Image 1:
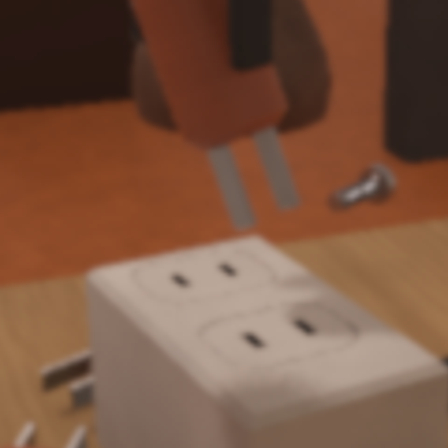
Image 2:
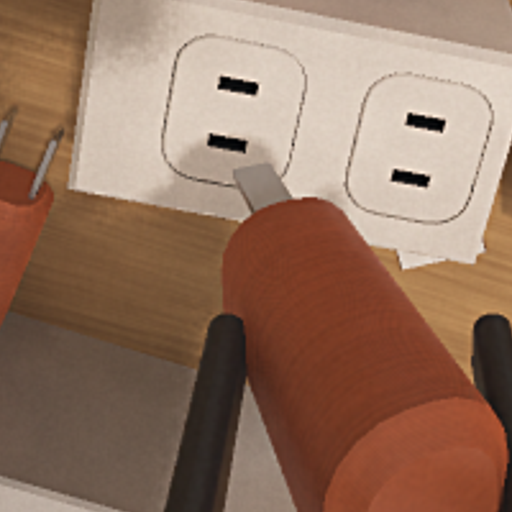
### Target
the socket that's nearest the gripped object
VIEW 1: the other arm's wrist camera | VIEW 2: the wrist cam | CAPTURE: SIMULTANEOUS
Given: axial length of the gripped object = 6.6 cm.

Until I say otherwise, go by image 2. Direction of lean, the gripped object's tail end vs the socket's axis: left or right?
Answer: Right
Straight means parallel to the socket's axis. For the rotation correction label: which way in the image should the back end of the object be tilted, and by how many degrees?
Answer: Left, 20°
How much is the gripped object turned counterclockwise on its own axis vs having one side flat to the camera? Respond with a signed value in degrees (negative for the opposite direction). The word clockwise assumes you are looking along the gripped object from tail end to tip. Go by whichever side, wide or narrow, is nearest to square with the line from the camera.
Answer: -23
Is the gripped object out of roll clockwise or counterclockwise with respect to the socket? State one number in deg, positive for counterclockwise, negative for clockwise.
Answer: +12
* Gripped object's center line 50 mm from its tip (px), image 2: (368, 417)
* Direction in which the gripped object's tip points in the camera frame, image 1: [0.32, 0.93, 0.18]
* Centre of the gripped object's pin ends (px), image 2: (252, 204)
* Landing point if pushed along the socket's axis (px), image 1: (269, 319)
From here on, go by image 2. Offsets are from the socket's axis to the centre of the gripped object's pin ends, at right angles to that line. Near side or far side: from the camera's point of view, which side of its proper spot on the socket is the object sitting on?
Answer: Far side
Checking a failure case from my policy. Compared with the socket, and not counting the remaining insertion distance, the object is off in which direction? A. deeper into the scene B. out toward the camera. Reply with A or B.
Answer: A
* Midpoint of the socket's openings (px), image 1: (279, 333)
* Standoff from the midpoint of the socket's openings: 24.3 mm
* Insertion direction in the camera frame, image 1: [-0.03, 0.92, 0.39]
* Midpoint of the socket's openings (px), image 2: (232, 115)
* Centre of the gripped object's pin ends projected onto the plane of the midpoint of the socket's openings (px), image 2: (268, 129)
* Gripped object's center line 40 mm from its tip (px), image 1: (205, 39)
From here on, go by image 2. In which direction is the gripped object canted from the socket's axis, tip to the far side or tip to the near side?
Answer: Far side
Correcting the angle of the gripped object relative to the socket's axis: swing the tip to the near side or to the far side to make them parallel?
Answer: Near side
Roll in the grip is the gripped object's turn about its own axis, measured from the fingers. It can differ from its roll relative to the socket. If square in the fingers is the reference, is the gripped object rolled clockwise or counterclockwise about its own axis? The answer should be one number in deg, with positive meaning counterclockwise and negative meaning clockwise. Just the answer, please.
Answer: +1
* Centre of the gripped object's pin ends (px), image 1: (268, 218)
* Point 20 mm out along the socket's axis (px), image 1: (279, 249)
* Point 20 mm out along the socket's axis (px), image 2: (215, 173)
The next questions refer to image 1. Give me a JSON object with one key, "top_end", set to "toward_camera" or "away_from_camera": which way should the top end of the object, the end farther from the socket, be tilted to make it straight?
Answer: {"top_end": "toward_camera"}
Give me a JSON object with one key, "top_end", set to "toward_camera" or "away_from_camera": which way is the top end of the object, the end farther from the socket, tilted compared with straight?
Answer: {"top_end": "away_from_camera"}
